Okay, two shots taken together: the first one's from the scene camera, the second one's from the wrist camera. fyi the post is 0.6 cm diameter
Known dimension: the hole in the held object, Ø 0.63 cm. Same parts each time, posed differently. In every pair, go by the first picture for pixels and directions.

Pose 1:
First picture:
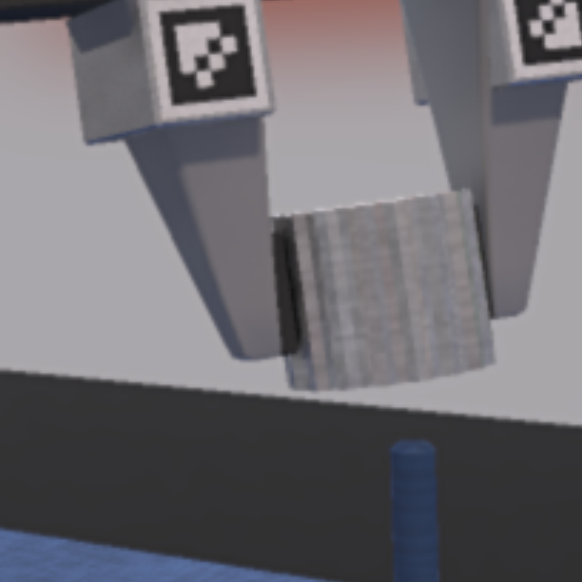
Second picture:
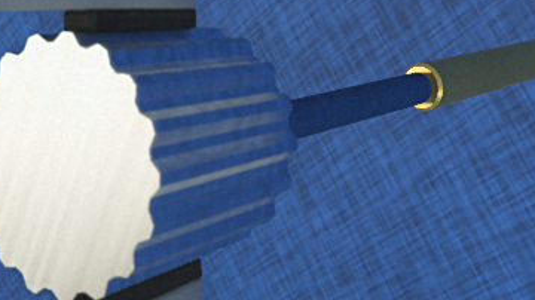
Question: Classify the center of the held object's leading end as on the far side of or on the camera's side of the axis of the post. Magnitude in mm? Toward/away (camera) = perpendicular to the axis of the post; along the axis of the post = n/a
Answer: far side, 1.5 mm
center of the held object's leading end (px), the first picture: [391, 374]
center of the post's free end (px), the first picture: [412, 443]
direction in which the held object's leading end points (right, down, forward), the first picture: [0.14, 0.99, -0.05]
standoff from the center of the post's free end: 9.1 mm

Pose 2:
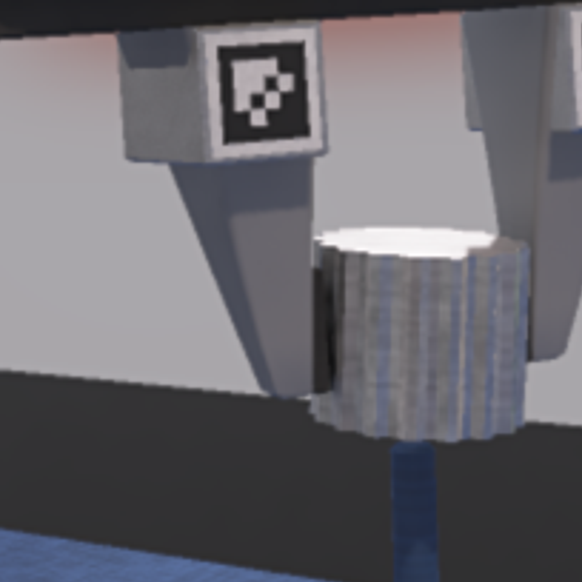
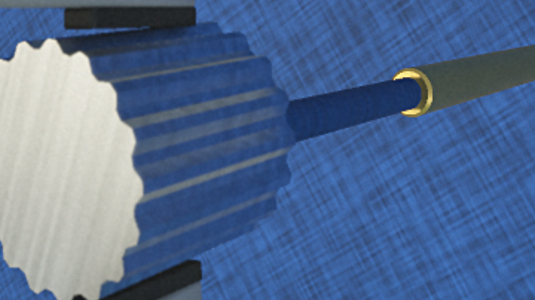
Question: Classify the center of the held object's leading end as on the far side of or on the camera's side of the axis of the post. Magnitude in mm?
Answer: camera's side, 3.0 mm
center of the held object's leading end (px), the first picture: [416, 416]
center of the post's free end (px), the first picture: [412, 443]
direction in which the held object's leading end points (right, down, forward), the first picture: [-0.02, 1.00, 0.07]
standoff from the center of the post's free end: 4.4 mm

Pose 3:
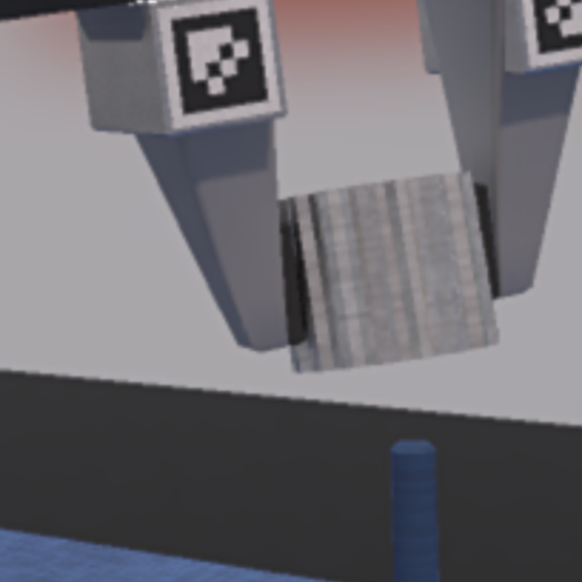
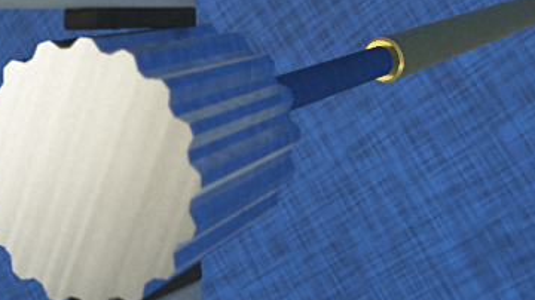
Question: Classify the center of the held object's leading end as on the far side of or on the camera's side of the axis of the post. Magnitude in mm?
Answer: far side, 3.2 mm
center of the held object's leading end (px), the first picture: [395, 357]
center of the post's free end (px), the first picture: [412, 443]
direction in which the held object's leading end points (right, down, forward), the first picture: [0.15, 0.98, -0.09]
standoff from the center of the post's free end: 11.2 mm

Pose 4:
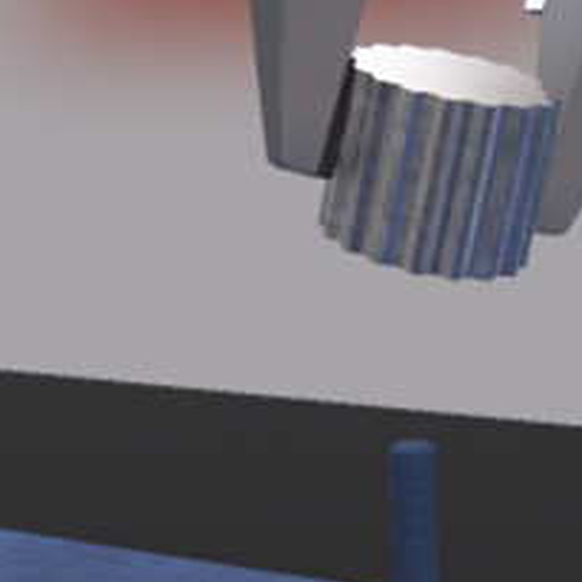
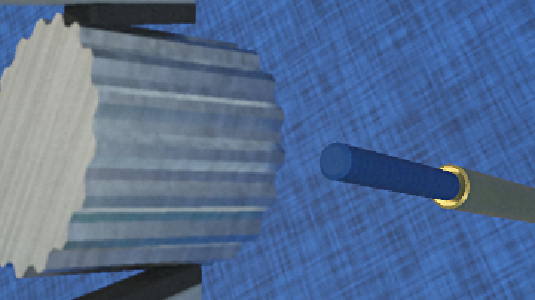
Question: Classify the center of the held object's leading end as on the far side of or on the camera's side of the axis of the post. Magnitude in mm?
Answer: far side, 0.4 mm
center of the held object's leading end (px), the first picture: [421, 242]
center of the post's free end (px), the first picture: [412, 443]
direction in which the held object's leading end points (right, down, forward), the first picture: [-0.16, 0.95, 0.26]
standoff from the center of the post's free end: 27.3 mm

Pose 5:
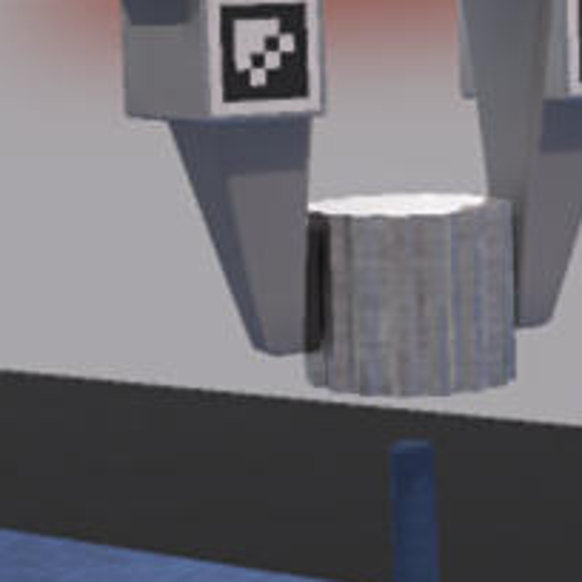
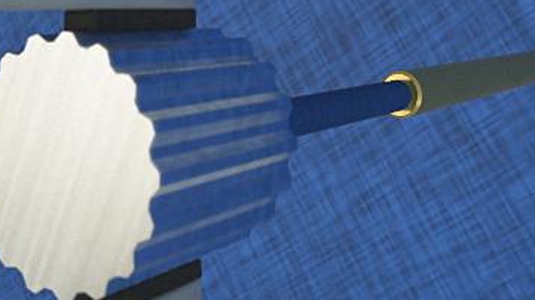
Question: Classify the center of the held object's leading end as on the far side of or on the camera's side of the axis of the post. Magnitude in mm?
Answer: 0.0 mm
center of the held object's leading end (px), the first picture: [410, 377]
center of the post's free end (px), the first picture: [412, 443]
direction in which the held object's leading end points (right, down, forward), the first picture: [0.04, 1.00, 0.05]
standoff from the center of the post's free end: 9.0 mm

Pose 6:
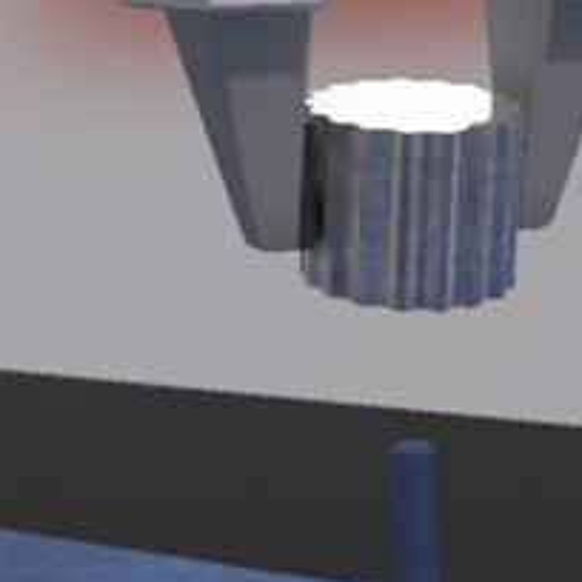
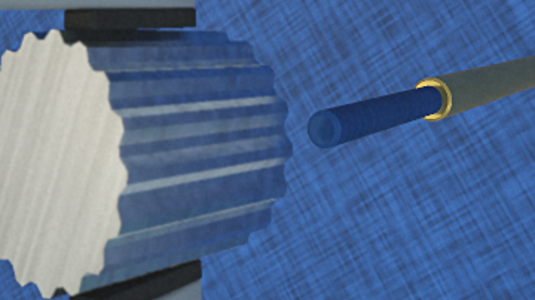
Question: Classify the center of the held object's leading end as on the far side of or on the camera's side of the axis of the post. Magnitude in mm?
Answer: camera's side, 3.7 mm
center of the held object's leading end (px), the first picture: [406, 276]
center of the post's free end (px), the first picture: [412, 443]
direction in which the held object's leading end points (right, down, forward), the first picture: [-0.01, 0.97, 0.23]
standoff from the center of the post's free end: 23.2 mm
